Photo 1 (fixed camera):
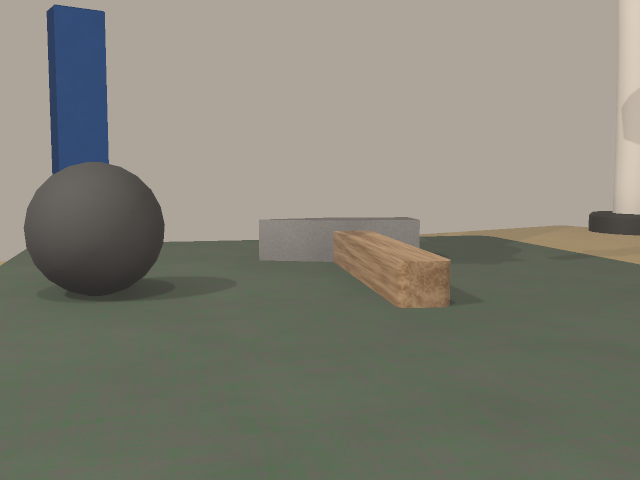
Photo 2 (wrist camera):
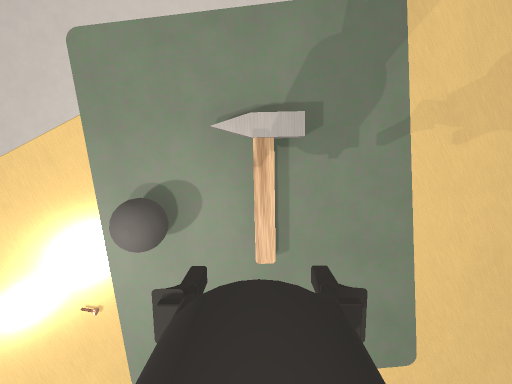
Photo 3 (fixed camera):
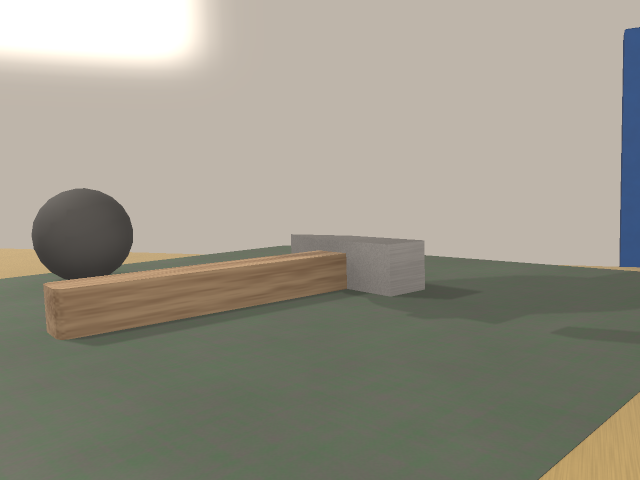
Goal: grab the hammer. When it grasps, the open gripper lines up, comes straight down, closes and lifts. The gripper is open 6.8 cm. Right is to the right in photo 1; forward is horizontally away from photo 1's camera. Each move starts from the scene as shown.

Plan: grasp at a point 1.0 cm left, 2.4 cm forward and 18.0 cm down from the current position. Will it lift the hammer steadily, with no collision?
No.

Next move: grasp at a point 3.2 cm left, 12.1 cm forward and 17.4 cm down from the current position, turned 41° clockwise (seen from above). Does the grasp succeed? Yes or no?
No

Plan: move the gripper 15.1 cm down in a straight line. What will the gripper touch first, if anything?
Nothing

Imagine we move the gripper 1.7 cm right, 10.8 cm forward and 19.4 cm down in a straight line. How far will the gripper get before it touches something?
About 19.0 cm

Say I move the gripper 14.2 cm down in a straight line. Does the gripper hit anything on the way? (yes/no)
no
